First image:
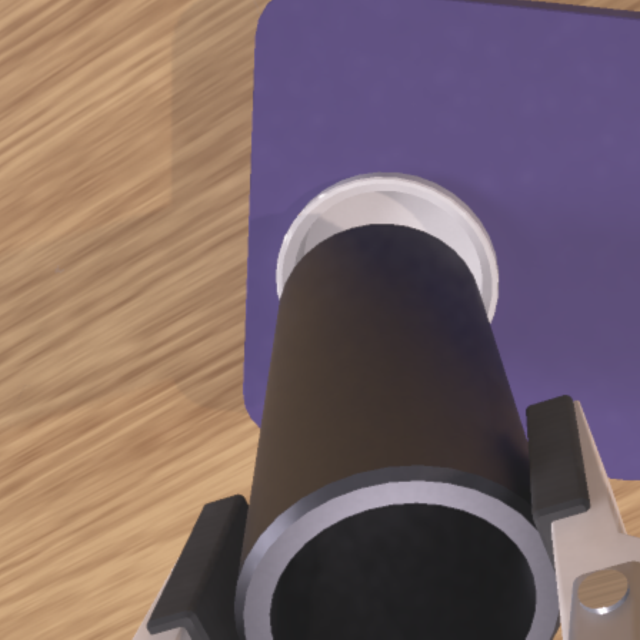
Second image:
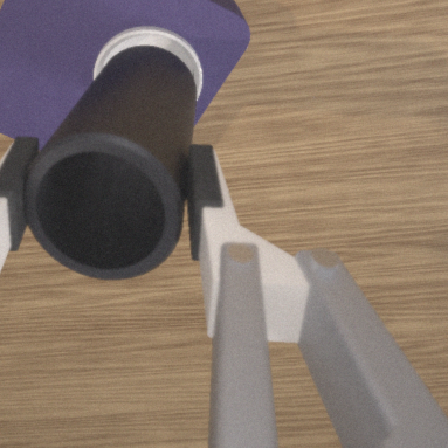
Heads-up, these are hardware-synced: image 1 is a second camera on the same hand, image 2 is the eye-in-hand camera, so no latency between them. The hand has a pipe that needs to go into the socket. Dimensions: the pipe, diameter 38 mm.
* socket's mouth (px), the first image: (386, 285)
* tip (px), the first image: (381, 317)
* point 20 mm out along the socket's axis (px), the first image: (372, 325)
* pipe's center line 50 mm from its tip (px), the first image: (395, 487)
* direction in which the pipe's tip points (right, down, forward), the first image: [-0.12, -0.35, 0.93]
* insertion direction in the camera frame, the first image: [0.05, -0.28, 0.96]
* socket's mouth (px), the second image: (147, 80)
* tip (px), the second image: (146, 93)
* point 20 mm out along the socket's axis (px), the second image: (146, 106)
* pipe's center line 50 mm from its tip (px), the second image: (119, 161)
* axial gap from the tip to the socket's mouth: 12.9 mm
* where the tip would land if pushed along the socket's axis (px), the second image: (147, 77)
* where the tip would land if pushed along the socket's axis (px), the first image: (389, 292)

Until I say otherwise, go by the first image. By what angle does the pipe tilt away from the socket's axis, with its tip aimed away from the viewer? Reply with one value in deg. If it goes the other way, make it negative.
-1

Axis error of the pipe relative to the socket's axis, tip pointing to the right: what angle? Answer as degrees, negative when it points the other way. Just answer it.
-10

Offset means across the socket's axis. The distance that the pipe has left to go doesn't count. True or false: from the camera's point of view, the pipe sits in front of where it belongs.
False

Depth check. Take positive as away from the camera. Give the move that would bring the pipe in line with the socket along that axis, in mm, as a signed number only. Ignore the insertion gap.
-1.2
